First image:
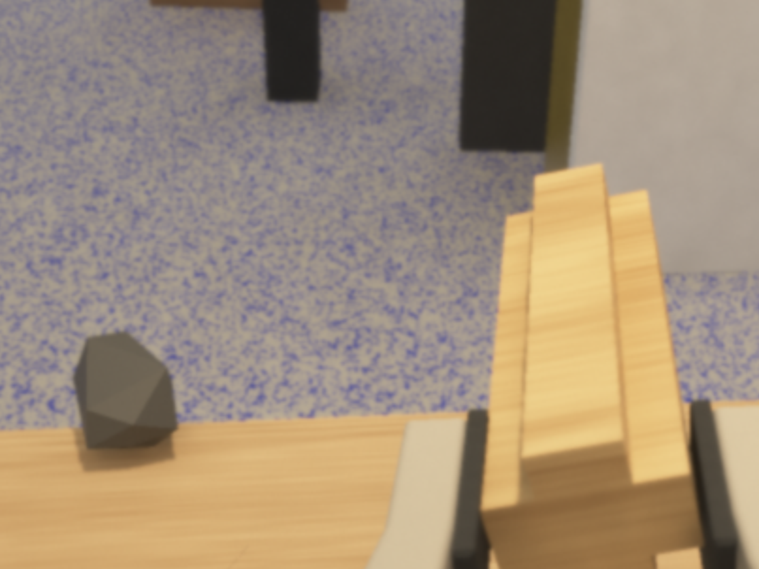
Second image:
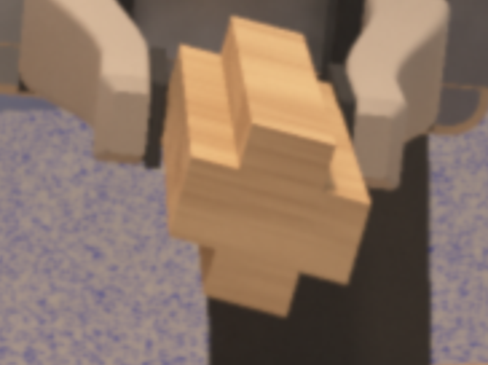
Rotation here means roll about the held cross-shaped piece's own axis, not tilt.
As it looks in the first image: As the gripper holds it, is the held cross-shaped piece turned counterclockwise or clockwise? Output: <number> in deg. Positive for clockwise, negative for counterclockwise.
-10
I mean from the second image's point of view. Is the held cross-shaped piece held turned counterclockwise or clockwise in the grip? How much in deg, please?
Clockwise, 10 deg
